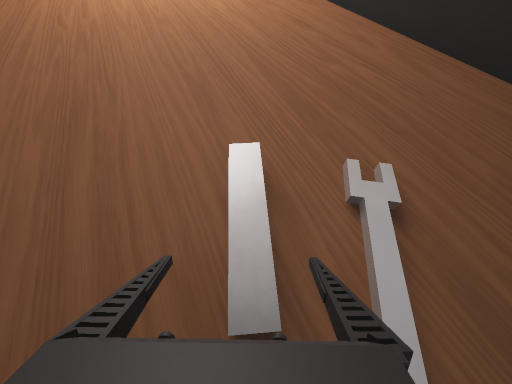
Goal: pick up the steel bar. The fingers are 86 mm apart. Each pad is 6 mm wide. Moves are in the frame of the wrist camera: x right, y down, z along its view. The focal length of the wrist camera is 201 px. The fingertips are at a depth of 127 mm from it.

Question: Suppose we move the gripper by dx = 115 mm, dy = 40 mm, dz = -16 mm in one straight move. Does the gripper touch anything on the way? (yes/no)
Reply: no

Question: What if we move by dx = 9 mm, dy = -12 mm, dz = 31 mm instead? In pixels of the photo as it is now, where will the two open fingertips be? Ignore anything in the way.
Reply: (199, 231) and (309, 233)

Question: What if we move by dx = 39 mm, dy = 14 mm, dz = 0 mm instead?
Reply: (234, 282) and (371, 284)

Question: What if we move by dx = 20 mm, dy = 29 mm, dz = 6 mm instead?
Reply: (206, 300) and (336, 301)

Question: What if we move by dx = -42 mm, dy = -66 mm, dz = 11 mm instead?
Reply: (118, 157) and (243, 158)
